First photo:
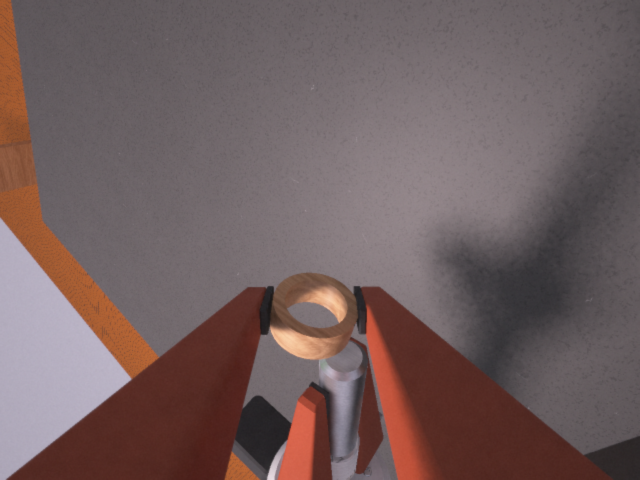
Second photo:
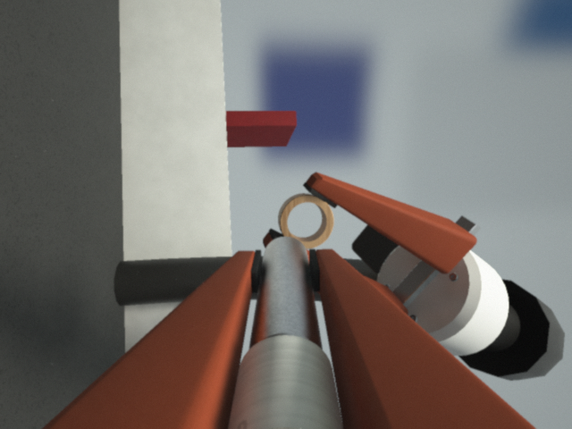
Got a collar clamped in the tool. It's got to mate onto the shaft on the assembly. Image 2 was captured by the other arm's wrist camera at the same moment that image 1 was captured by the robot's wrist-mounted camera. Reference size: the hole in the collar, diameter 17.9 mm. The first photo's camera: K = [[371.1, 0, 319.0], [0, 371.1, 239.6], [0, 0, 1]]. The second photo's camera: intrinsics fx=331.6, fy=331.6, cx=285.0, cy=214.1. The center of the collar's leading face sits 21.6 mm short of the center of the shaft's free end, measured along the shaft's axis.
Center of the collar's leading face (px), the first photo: (310,324)
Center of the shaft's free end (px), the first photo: (343,355)
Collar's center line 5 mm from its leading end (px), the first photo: (313,313)
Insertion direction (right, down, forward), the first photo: [0.00, 0.79, 0.62]
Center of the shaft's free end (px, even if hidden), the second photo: (285,255)
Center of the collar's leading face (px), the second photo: (307,222)
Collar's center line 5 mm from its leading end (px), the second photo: (305,220)
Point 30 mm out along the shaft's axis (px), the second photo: (285,230)
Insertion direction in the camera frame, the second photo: [0.00, 0.28, -0.96]
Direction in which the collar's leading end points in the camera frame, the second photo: [0.12, 0.14, -0.98]
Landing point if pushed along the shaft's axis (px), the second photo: (310,239)
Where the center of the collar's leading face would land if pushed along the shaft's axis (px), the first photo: (311,366)

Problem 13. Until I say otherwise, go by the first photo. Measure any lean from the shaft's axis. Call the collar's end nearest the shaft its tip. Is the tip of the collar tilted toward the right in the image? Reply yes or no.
no

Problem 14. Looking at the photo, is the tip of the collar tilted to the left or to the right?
To the left.

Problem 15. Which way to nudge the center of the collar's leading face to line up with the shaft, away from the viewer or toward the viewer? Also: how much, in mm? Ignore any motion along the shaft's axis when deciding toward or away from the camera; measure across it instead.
Away, 4.5 mm

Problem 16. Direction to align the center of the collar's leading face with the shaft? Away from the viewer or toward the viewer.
Away

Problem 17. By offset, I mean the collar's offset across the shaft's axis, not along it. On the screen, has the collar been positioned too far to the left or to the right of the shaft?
It has been positioned too far to the left.

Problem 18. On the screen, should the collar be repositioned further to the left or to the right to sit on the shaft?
It should be repositioned further to the right.

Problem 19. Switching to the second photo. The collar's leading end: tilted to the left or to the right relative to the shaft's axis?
Right

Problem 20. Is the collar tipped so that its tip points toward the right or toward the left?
Its tip points toward the right.
